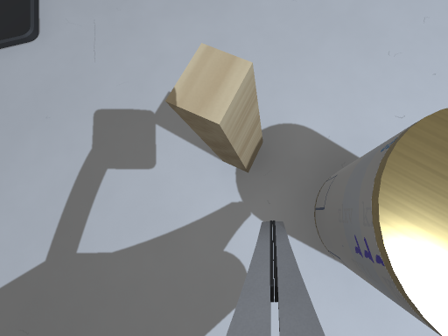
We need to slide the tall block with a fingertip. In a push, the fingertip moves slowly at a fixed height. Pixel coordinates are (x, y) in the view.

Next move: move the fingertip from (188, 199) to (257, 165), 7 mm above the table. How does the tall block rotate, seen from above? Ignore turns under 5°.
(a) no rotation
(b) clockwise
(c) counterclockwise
c

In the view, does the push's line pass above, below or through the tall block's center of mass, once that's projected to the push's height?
Below it

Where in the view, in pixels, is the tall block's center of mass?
(232, 129)

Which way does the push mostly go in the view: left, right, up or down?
right
